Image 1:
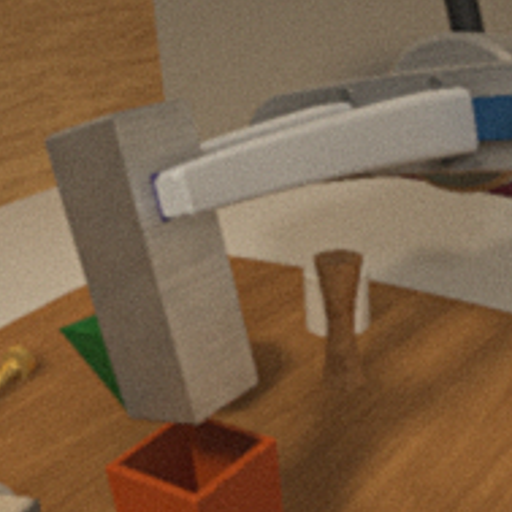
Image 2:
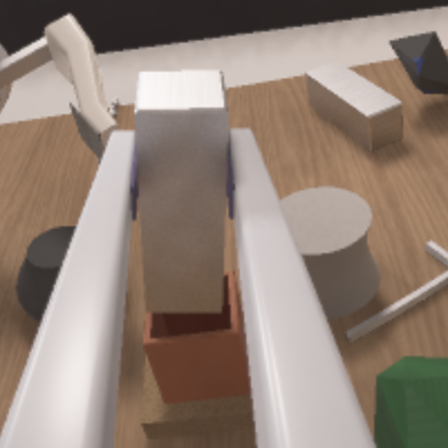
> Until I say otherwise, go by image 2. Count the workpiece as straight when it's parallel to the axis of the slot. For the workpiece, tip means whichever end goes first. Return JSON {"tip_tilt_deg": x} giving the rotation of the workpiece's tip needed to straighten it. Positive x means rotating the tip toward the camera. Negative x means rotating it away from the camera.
{"tip_tilt_deg": 3}
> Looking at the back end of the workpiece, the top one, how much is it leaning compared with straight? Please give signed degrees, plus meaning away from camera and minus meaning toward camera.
-3°
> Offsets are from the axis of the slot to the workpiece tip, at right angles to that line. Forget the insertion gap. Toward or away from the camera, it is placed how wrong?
Too much toward the camera
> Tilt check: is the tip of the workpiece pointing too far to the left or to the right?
left
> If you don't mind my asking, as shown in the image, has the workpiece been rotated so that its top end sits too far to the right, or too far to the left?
Its top end sits 10° too far to the right.
